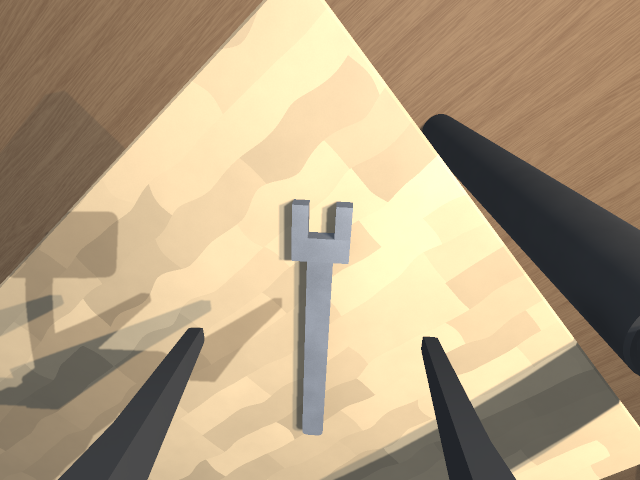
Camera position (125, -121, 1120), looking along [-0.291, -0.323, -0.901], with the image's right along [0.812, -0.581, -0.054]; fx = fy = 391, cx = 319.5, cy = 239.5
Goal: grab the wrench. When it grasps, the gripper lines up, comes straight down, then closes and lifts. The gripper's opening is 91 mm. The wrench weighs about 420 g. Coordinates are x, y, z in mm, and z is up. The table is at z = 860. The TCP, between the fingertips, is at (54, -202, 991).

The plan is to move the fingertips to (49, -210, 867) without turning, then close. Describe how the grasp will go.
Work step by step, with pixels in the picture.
Open fingertips: (261, 232) and (389, 235)
Their height above the table: 7 mm
Way in: clear.
The fingers overlap it by 4 mm from their tips.
Width at the pads: 41 mm
Once gripped, the pads press on it head-on.
Weight: about 420 g
Center of mass: (317, 323), 79 mm horizontally from the middle of where it's gripped
That's more twist than the pads can resist.
Answer: It swings in the fingers, since they grip too far from its center of mass.

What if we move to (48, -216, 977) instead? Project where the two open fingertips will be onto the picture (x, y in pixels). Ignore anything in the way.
(224, 337) and (420, 345)

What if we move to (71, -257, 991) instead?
(313, 397) and (518, 407)

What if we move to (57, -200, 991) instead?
(206, 327) and (426, 335)

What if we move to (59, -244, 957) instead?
(284, 341) and (458, 348)
